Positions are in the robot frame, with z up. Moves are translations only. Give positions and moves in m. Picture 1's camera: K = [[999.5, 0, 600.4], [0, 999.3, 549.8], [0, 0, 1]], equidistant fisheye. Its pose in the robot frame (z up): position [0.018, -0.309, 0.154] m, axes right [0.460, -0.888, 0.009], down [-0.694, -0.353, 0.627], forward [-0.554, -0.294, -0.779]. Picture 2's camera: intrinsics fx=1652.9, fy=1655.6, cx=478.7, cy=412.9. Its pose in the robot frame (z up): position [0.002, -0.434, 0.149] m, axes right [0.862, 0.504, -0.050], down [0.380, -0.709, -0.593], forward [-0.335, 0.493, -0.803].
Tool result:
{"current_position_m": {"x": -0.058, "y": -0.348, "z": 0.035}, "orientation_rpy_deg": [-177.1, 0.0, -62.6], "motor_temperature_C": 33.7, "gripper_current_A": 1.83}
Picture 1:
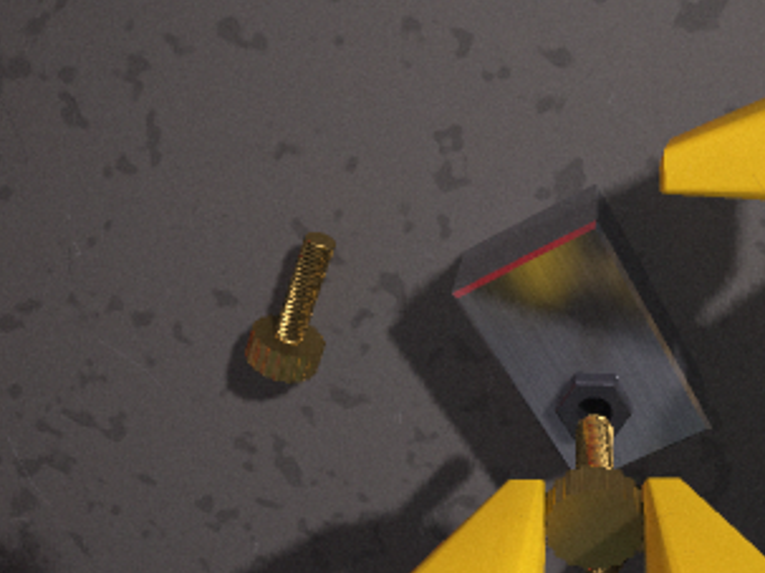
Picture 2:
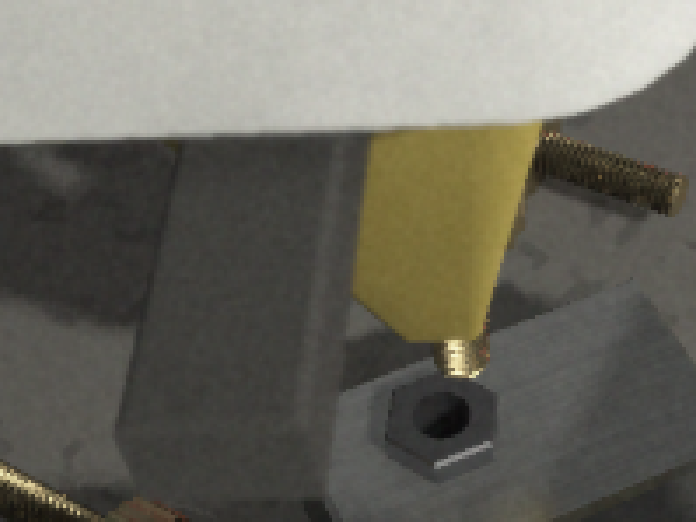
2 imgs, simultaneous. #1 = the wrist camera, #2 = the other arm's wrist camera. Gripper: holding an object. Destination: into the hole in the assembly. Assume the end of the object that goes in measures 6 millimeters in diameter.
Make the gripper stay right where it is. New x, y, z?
{"x": -0.058, "y": -0.348, "z": 0.035}
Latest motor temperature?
33.7 C
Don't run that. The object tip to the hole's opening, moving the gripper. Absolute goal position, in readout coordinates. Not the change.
{"x": -0.060, "y": -0.349, "z": 0.025}
